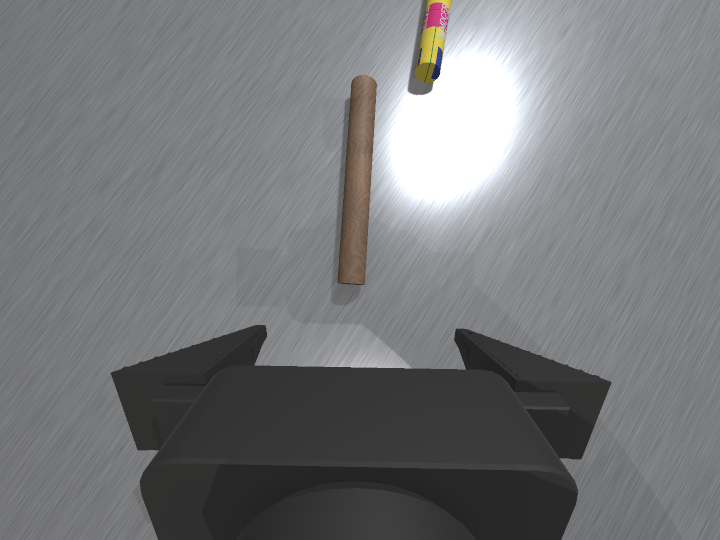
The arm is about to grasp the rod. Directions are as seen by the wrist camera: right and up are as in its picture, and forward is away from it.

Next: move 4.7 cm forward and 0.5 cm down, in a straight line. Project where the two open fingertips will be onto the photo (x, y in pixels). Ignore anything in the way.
[292, 321] and [429, 324]

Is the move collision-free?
No.
